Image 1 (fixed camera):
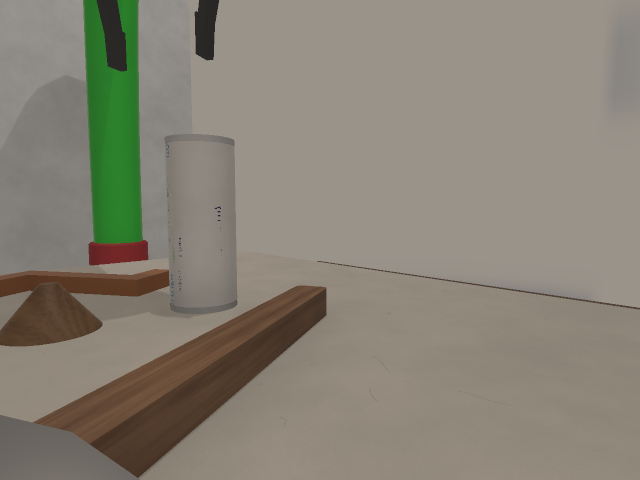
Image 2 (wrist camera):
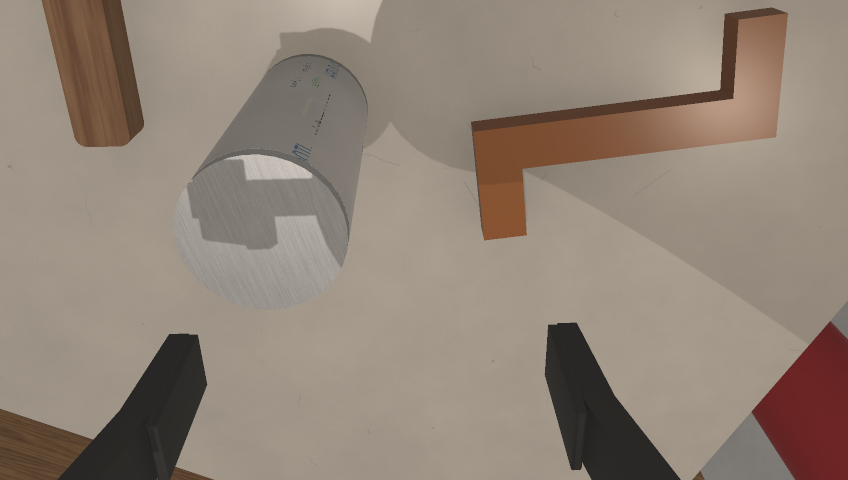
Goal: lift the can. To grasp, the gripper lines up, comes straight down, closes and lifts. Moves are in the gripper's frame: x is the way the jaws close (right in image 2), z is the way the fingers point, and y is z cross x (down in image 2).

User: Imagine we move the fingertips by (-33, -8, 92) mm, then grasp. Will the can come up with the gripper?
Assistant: Yes.

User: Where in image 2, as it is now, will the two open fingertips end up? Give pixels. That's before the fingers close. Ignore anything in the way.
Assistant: (168, 181) and (402, 175)

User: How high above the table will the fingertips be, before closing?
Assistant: 105 mm
